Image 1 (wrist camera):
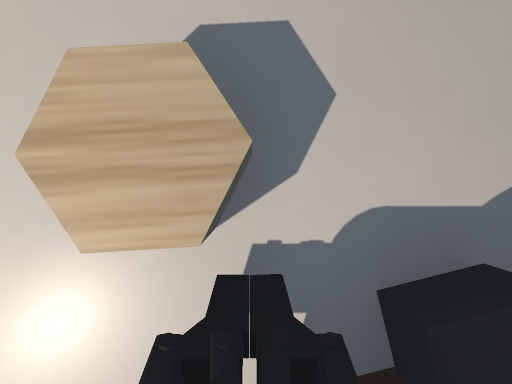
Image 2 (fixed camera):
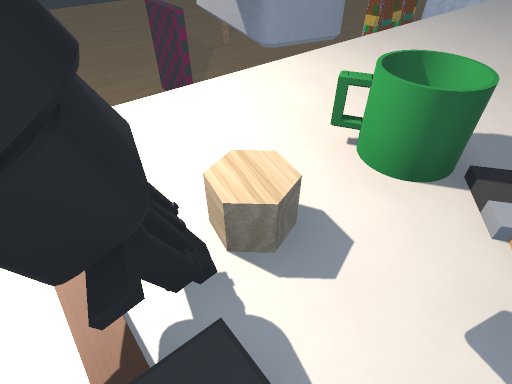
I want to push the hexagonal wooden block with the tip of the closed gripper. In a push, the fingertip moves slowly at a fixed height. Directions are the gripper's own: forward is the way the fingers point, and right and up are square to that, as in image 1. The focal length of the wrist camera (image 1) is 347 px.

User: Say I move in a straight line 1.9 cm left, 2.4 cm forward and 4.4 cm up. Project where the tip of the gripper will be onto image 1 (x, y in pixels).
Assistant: [197, 146]

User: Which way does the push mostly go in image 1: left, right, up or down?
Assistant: up

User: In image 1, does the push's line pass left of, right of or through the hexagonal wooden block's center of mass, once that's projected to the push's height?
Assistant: Right of it

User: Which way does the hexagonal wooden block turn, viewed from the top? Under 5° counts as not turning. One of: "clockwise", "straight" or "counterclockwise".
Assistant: counterclockwise

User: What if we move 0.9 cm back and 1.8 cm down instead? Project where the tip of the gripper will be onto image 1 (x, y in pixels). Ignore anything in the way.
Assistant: [249, 344]

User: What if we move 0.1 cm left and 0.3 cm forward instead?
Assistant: [248, 282]

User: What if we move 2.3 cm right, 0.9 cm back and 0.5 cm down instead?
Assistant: [316, 318]
